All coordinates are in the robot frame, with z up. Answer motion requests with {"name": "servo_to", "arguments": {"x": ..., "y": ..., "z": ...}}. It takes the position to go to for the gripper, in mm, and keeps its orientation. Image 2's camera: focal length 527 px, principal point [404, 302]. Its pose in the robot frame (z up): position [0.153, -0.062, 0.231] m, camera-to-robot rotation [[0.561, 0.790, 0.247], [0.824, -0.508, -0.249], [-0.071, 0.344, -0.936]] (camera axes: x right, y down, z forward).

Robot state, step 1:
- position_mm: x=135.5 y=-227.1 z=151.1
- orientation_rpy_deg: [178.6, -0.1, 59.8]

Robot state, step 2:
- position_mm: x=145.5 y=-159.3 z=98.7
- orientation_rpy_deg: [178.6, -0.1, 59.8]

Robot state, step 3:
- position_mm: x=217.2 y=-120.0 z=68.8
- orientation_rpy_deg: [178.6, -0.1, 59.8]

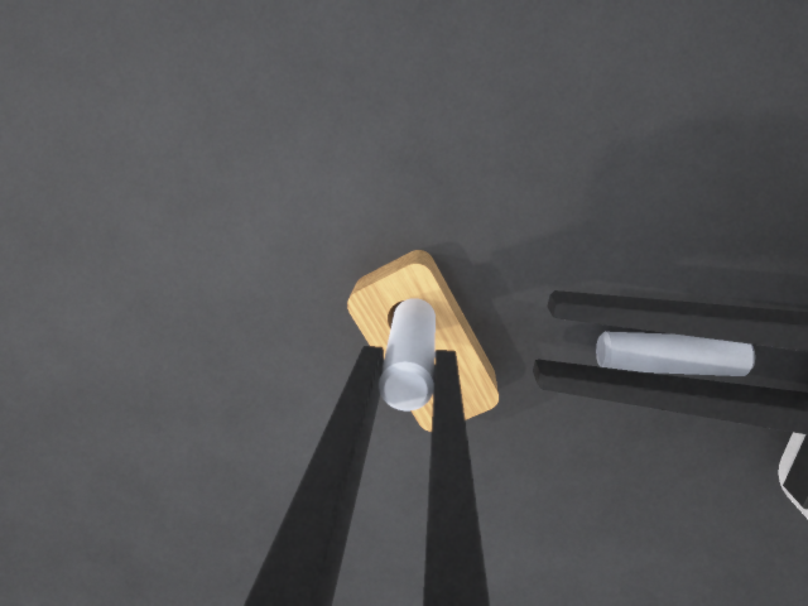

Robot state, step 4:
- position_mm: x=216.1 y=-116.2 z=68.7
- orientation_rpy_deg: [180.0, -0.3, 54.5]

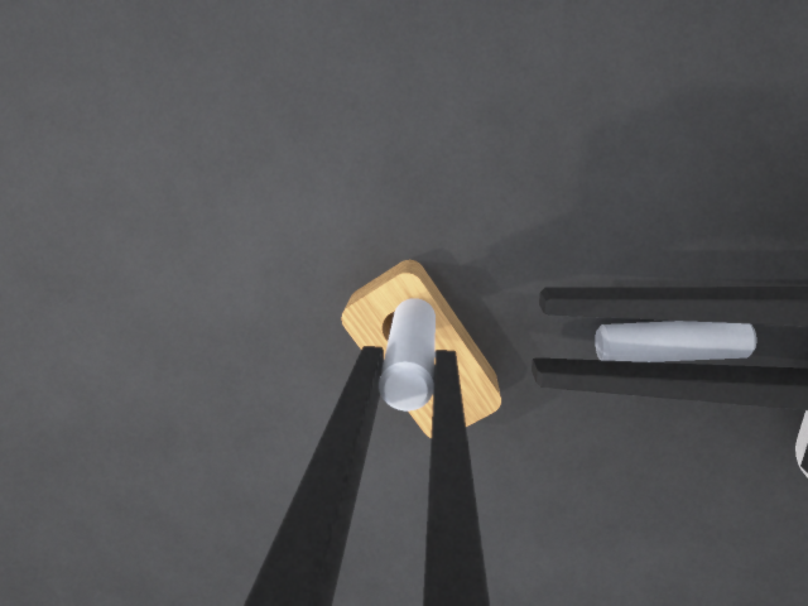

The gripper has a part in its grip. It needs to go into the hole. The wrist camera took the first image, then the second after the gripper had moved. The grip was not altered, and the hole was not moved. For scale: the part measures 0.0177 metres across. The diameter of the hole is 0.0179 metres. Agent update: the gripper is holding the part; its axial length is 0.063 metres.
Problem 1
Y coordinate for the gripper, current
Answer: -116.2
